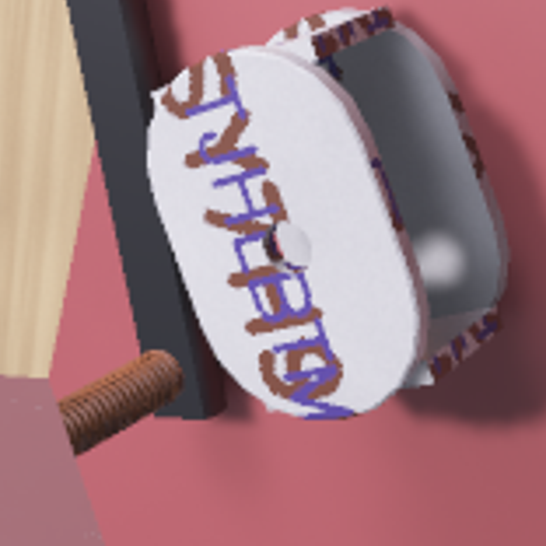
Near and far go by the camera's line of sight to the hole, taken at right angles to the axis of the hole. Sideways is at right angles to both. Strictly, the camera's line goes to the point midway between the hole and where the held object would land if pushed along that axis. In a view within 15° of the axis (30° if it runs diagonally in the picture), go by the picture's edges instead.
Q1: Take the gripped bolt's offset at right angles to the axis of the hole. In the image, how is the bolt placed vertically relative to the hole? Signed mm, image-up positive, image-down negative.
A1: -5 mm
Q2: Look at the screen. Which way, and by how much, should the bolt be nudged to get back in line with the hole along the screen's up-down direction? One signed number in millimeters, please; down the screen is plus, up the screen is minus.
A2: -5 mm
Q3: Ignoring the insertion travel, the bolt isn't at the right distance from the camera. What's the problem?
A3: It's too close to the camera.
